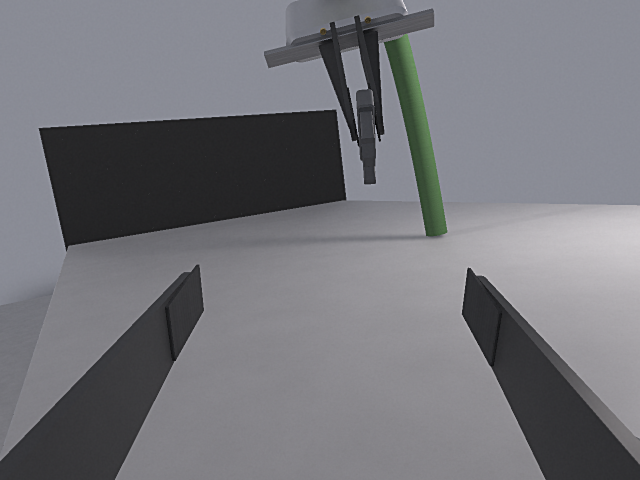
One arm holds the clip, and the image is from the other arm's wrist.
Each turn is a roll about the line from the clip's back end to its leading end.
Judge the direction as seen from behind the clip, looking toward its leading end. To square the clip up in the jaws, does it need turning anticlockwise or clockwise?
clockwise
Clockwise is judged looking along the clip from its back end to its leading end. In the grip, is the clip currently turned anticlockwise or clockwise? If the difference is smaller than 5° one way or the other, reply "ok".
anticlockwise
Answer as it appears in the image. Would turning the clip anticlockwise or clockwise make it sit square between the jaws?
anticlockwise
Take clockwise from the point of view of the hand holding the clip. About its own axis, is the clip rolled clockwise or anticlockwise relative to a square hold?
anticlockwise
